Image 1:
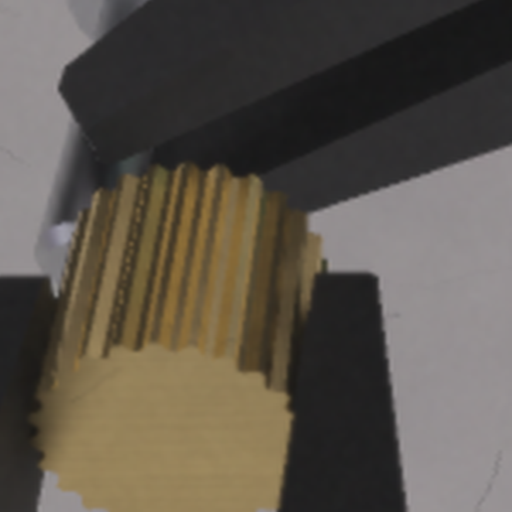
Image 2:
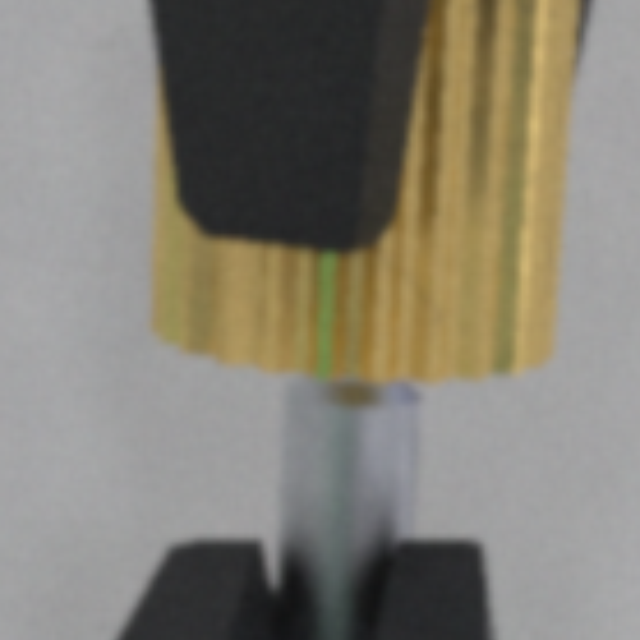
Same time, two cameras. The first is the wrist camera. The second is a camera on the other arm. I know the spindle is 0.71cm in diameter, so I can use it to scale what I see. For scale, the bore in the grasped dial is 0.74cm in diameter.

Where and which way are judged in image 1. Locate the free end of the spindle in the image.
[78, 266]
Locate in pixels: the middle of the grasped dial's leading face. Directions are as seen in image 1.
[200, 261]
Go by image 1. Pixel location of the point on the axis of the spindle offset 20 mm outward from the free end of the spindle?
[31, 457]
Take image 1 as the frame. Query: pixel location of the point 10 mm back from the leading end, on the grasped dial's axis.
[184, 355]
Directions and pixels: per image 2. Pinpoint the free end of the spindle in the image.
[354, 372]
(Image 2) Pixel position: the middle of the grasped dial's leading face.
[354, 339]
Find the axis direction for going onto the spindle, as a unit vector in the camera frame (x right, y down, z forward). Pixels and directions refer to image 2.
[-0.10, 0.95, 0.29]
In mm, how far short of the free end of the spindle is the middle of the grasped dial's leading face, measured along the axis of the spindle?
4.0 mm
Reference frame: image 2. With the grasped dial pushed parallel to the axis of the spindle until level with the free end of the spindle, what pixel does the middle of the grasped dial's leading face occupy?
[350, 420]
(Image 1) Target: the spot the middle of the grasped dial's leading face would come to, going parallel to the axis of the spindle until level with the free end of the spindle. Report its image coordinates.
[207, 226]
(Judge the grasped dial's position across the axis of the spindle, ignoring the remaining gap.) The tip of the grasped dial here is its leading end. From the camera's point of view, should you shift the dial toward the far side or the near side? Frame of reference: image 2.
The far side
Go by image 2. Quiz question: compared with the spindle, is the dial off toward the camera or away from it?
Toward it
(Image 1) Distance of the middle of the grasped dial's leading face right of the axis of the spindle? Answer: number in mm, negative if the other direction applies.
8.8
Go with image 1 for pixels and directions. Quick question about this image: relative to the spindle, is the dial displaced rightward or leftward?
It's displaced rightward.
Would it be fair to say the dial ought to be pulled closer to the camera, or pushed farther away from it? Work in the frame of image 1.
pushed
